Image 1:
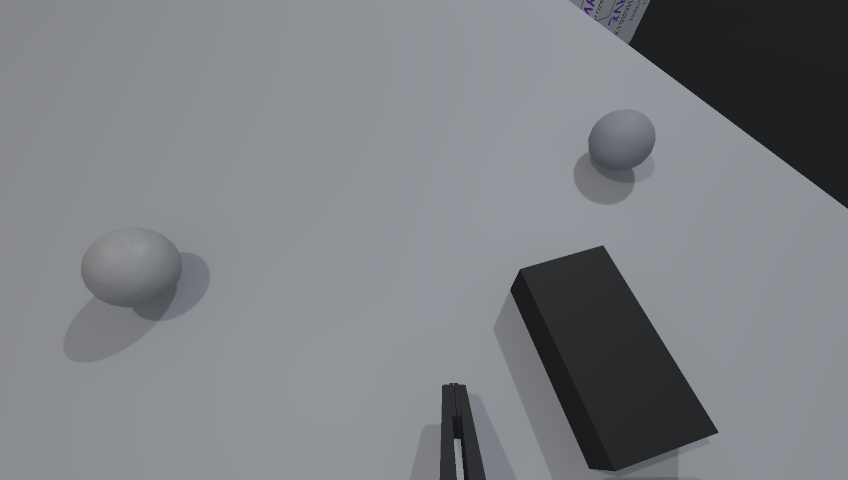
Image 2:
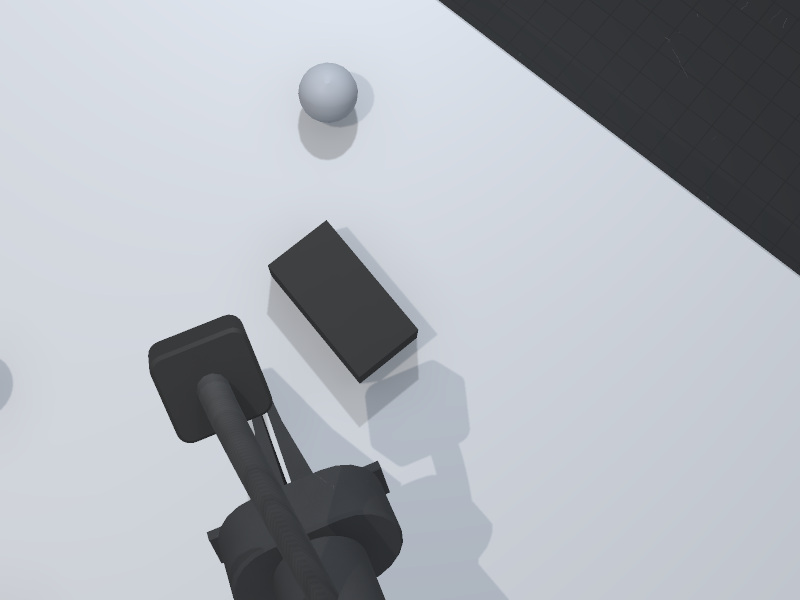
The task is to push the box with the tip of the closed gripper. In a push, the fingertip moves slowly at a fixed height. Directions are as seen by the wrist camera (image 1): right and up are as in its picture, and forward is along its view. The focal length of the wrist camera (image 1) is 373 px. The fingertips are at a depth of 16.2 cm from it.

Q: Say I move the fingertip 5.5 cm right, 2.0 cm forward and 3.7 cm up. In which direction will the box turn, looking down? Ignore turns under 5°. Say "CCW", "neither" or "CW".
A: CW
